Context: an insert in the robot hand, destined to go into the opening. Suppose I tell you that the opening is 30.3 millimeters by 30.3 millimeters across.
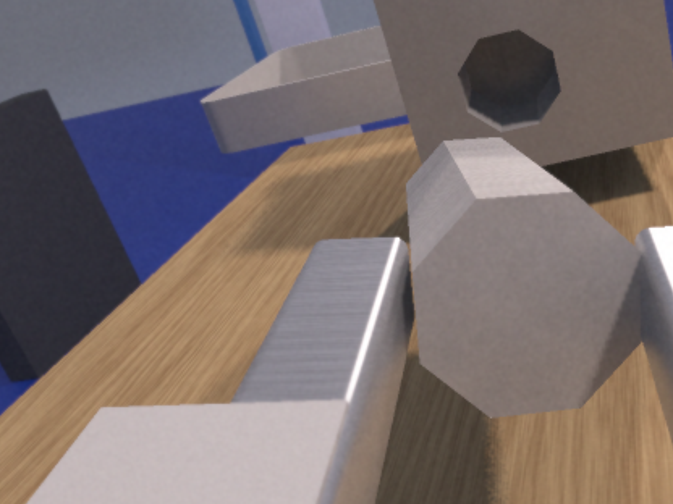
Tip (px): x=475, y=206
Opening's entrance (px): x=509, y=82
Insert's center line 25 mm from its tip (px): x=488, y=229
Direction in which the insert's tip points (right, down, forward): [-0.13, -0.22, 0.97]
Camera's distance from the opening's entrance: 25.0 cm
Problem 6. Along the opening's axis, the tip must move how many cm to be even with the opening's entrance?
Unclear when looking along the axis: probably 7.70 to 10.30 cm. A side view would help.
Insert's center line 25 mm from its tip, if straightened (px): x=471, y=254
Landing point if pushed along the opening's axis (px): x=485, y=110
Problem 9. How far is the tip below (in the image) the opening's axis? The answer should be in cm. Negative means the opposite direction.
0.89
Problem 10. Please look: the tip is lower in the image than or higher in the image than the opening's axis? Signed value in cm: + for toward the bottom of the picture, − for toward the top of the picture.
0.89
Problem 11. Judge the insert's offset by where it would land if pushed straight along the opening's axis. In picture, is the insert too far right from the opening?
No
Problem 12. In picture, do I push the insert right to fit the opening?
Yes
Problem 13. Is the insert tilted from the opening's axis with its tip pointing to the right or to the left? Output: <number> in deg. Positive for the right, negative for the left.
-8
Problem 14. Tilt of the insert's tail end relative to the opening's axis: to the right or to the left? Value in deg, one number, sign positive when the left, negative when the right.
-8
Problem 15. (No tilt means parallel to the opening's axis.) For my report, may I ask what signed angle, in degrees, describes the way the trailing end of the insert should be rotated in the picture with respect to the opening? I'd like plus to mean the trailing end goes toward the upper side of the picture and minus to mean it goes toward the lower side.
-12°
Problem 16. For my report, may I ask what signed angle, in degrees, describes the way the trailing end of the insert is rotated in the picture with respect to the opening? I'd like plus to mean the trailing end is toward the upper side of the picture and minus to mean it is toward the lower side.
+12°
